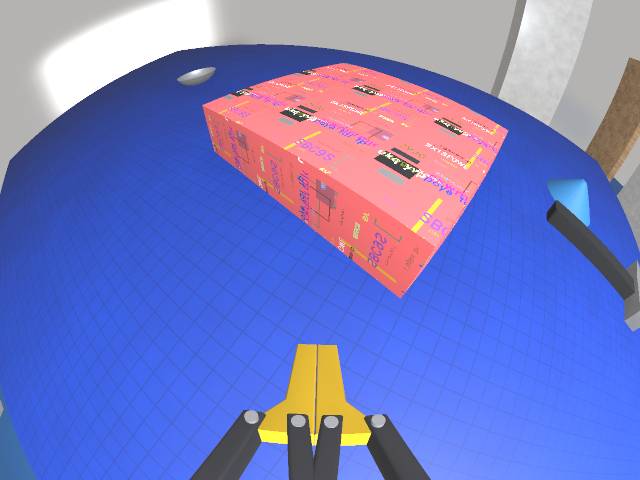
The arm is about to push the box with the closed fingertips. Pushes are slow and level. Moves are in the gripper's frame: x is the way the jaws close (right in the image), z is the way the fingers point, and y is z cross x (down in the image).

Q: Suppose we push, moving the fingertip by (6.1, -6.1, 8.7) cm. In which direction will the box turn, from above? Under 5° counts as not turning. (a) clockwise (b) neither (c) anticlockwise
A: c

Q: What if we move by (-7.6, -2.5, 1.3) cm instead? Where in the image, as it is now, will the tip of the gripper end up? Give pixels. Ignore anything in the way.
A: (168, 280)

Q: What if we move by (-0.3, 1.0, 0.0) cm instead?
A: (311, 366)

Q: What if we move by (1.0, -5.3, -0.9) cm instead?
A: (351, 252)
